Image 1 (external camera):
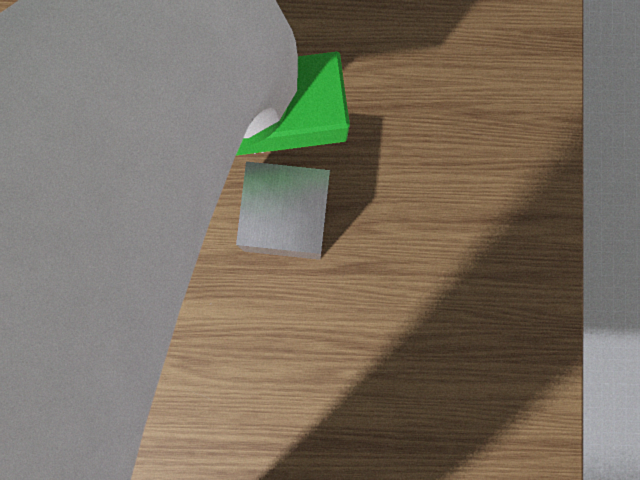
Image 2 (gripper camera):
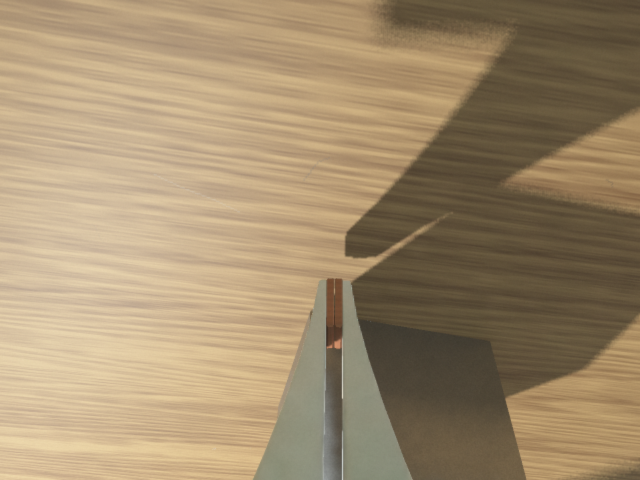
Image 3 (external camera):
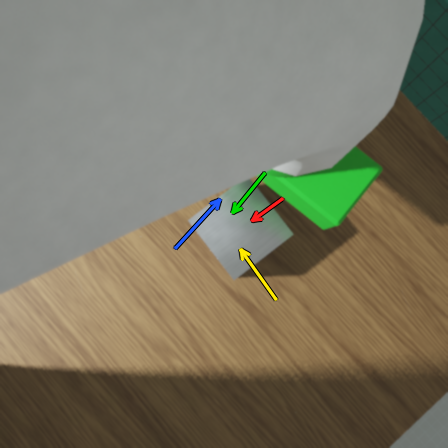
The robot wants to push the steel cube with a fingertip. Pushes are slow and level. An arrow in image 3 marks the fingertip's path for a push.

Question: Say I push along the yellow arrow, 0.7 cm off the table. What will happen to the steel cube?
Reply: It slides, and turns clockwise by about 15° (seen from above).
